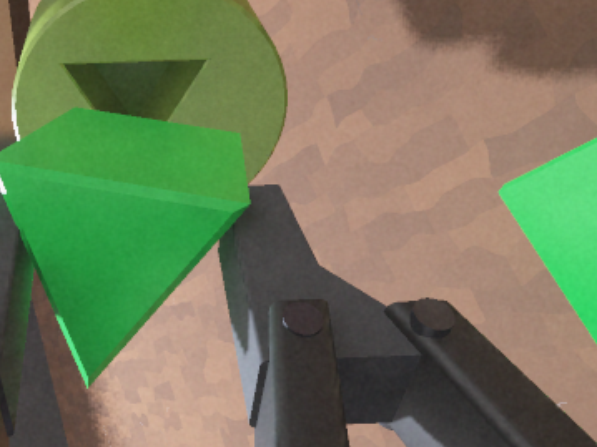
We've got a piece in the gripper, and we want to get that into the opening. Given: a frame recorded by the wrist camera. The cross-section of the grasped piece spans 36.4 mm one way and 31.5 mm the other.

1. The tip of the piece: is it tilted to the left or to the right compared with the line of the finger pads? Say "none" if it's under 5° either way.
right
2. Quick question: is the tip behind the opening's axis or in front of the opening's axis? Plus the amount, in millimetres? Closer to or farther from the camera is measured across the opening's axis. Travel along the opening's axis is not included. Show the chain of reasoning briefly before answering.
Tip at (150, 165), opening at (136, 100)
Gap along the axis ≈ 31.1 mm
Pushed straight in, it lands at (143, 102)
Its miss has a component of 3.0 px away from the viewer
Scale that way ≈ 3.4 px/mm
Offset = 3.0 / 3.4 = 0.9 mm
Final answer: 0.9 mm behind
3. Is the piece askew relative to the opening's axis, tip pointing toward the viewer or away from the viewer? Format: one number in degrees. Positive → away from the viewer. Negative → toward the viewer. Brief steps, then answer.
Tip at (150, 165)
50 mm back along its center line: (113, 239)
If it were straight, that would be at (169, 335)
The difference has a component of 84.7 px toward the viewer
At about 4.95 px/mm, that's 84.7 / 4.95 = 17.1 mm
Its tail end leans asin(17.1 / 50) = 20° that way, so its tip points away from the viewer
Final answer: +20
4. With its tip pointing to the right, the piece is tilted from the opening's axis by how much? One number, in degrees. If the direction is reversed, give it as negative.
+8
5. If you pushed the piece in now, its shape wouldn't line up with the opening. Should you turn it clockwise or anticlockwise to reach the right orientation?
Turn it anticlockwise.
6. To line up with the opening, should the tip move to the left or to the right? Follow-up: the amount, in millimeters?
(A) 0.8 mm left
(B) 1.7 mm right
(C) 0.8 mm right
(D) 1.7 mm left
D
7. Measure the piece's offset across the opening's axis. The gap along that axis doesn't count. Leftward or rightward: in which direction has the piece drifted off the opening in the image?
Rightward
